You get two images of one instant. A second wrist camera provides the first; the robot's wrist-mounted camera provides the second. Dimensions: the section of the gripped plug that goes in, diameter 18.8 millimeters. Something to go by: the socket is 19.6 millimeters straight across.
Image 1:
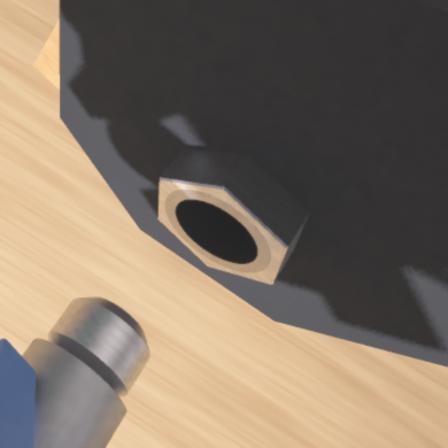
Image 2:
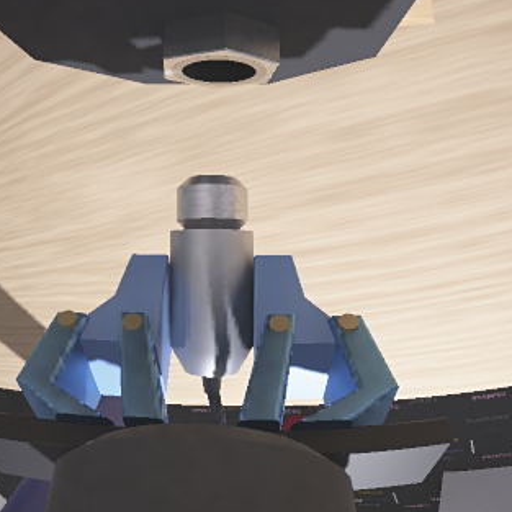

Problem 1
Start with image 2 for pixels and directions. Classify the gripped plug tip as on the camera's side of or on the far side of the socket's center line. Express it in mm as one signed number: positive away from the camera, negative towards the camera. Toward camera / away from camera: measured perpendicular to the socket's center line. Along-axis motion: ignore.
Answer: 7
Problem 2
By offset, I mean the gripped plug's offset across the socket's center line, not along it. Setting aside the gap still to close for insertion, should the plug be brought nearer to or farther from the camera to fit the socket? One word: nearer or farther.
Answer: nearer
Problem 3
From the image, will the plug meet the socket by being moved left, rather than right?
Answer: No
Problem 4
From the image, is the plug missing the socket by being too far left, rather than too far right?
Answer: Yes
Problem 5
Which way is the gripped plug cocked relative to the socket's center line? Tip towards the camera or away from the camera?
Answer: Away
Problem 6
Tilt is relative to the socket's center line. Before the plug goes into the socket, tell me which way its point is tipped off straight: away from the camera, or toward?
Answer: Away
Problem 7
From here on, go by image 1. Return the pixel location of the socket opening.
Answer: (214, 232)
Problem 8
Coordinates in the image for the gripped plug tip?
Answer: (117, 318)
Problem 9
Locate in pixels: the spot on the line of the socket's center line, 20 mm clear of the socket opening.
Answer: (164, 303)
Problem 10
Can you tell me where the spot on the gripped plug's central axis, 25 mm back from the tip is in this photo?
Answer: (44, 427)
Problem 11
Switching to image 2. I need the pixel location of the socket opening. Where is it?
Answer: (219, 71)
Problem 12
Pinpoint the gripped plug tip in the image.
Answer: (212, 178)
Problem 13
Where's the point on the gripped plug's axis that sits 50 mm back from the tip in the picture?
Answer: (211, 367)
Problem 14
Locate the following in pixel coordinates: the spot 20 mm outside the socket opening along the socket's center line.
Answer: (217, 146)
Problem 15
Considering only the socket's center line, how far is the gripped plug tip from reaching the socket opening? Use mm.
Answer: 27 mm
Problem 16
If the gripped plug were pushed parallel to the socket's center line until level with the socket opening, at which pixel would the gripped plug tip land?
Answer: (214, 79)
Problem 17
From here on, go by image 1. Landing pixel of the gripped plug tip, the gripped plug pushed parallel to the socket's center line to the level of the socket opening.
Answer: (187, 223)
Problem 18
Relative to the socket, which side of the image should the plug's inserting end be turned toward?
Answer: Right
